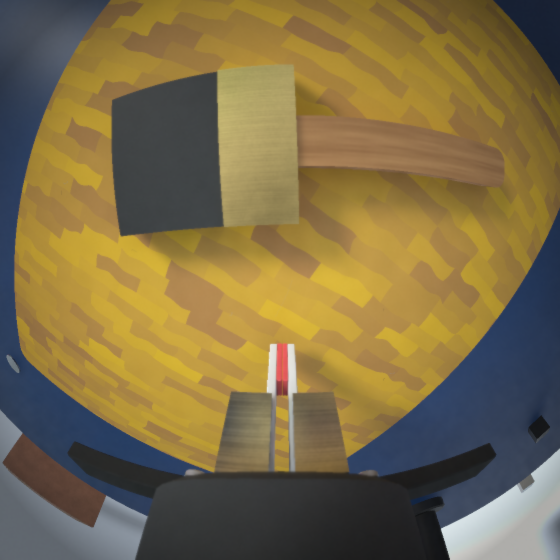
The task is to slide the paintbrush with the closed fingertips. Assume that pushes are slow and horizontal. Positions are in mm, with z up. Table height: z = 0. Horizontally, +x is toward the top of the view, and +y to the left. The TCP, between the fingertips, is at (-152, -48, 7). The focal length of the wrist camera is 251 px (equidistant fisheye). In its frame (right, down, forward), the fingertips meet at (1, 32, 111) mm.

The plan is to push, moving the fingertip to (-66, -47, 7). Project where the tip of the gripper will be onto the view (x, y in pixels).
(278, 145)

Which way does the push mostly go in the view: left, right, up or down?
up

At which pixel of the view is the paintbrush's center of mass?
(275, 143)

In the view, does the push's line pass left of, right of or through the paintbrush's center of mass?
Through it

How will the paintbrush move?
It slides along with almost no turn.

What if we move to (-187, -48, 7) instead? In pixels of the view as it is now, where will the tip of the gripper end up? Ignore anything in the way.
(282, 400)

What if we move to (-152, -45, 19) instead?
(274, 368)

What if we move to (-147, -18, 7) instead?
(216, 341)
